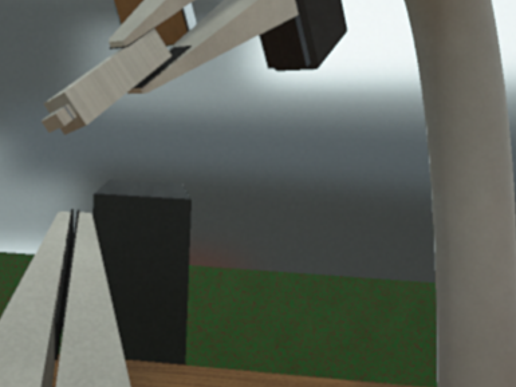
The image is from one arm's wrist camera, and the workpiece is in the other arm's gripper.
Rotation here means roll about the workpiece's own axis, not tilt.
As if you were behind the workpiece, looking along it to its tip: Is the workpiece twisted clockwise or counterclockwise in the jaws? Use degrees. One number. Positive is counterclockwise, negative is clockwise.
-18
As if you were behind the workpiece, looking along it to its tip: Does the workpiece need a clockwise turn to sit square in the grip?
no
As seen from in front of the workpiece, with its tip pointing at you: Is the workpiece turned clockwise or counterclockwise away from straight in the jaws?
counterclockwise
